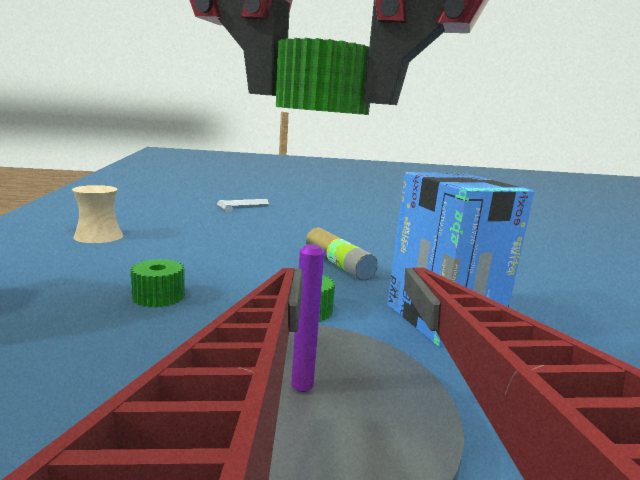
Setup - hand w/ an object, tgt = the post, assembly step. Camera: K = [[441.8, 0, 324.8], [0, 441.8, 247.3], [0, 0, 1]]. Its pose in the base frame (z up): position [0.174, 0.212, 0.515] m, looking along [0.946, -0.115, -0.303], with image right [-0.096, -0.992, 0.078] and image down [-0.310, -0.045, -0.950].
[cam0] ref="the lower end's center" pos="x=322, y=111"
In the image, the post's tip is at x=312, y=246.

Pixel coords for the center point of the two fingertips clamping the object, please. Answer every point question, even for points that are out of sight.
x=322, y=99
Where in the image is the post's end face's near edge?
x=312, y=248
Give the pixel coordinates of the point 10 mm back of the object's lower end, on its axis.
x=325, y=74
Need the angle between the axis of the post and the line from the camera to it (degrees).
72
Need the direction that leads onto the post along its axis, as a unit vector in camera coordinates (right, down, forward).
[-0.08, 0.95, 0.30]
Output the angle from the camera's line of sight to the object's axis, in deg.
90
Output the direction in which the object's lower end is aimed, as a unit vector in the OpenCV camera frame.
[-0.08, 0.95, 0.30]
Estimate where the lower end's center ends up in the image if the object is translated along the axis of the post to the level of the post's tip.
x=312, y=246
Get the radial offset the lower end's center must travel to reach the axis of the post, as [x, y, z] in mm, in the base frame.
[0.0, 0.0, 0.0]
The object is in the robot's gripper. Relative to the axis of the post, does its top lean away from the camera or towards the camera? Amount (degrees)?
0 degrees
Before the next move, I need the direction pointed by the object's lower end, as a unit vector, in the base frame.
[-0.01, 0.00, -1.00]
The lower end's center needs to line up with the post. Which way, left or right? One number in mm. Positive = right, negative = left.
0.0
